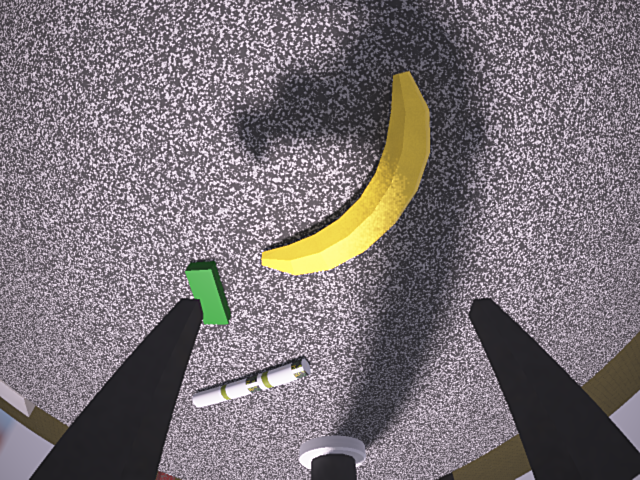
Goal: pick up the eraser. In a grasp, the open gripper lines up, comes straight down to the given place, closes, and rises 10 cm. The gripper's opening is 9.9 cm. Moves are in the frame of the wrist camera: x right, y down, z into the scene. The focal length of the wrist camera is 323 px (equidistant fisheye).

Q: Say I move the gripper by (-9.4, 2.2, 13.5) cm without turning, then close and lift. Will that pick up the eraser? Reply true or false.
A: true
